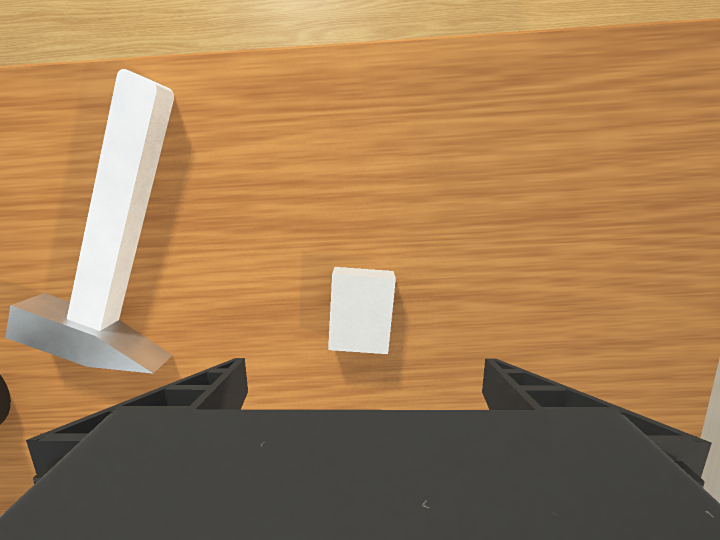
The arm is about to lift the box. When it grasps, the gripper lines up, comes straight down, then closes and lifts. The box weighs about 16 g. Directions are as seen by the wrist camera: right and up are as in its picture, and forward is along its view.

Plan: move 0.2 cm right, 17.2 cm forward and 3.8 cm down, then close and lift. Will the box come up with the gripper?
No.

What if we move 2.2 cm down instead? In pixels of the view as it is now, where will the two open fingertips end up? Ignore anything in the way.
(246, 437) and (483, 438)

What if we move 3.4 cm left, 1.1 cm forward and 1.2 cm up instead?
(168, 336) and (384, 336)

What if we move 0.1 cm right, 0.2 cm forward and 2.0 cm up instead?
(252, 319) and (485, 319)

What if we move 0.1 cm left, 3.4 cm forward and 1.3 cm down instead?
(269, 379) and (455, 380)
